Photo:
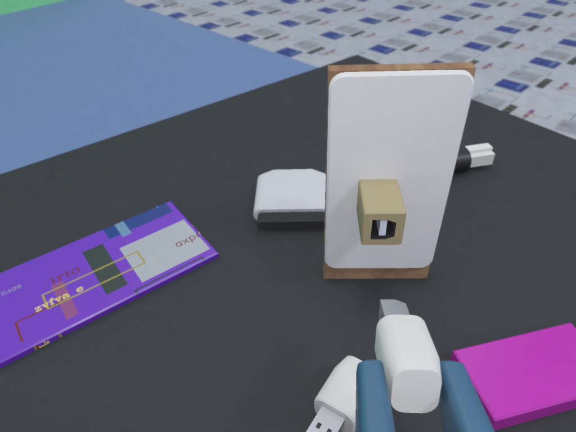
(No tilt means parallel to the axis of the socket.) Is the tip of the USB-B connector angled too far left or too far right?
Too far left

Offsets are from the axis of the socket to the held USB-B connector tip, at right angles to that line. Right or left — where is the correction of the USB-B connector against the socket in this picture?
Right

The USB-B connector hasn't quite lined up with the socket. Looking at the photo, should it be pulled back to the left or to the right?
It should be pulled back to the right.

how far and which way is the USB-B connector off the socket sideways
2.1 mm left

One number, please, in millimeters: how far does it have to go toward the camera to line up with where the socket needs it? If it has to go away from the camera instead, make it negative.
+4.5 mm

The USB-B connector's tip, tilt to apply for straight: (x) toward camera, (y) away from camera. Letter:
x

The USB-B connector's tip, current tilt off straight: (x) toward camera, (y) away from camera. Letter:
y

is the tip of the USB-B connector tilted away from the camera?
yes
